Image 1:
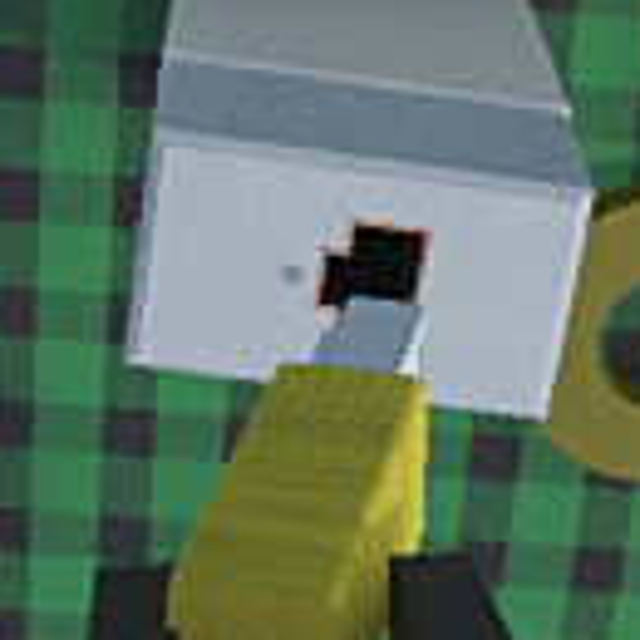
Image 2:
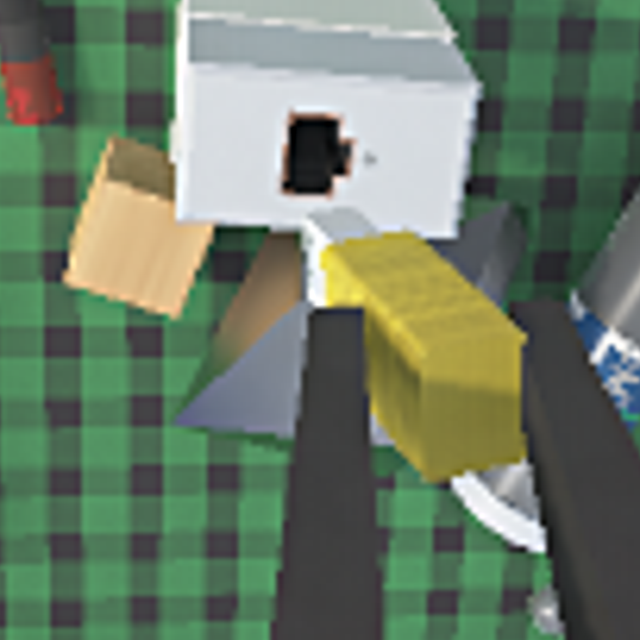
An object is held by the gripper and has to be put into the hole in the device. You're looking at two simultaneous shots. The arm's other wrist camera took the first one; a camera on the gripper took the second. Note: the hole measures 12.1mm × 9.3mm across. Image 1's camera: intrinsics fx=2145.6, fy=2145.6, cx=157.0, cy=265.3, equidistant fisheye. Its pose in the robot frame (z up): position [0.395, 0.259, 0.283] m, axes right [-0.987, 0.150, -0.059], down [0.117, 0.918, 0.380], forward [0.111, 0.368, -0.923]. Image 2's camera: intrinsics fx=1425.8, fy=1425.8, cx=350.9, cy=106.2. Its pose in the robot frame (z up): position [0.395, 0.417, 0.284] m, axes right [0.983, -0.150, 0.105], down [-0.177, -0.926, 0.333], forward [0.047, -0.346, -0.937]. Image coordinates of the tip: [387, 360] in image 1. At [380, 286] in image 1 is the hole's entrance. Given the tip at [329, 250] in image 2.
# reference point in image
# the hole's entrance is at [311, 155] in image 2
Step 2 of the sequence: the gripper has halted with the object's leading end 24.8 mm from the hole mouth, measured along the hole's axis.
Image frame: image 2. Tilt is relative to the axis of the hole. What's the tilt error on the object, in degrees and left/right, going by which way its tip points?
14° left
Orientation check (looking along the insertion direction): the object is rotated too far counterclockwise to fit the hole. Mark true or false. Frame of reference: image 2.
True
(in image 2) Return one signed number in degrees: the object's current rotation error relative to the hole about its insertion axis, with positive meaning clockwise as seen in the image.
-8
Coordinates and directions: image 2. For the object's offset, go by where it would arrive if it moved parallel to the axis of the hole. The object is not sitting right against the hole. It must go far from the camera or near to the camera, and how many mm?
Near to the camera, by 3.6 mm.
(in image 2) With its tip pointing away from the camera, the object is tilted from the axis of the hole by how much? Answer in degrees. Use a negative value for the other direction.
1
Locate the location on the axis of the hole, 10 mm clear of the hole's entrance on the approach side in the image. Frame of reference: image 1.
[384, 328]
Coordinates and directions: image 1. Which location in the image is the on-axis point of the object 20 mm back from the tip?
[337, 480]
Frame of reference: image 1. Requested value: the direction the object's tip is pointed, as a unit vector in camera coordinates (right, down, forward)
[0.29, -0.43, 0.86]
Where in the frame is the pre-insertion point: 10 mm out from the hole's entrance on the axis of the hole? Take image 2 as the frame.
[316, 181]
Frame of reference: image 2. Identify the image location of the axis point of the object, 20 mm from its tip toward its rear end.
[383, 309]
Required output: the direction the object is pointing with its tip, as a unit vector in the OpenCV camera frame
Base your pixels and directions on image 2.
[-0.33, -0.25, 0.91]
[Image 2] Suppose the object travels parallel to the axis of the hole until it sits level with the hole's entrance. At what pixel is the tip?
[314, 178]
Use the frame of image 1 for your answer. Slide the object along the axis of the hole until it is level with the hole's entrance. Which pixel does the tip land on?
[377, 251]
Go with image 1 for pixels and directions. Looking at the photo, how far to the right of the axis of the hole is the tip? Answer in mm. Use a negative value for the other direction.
0.0
